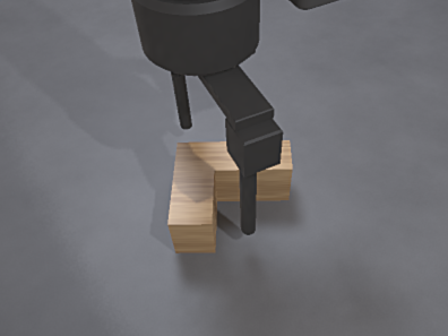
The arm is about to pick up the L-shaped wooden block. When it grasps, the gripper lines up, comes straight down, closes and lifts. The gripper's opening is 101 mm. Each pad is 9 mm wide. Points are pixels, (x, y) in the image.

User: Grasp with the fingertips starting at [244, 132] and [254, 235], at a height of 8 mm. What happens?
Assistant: It's held firmly, and lifts cleanly.
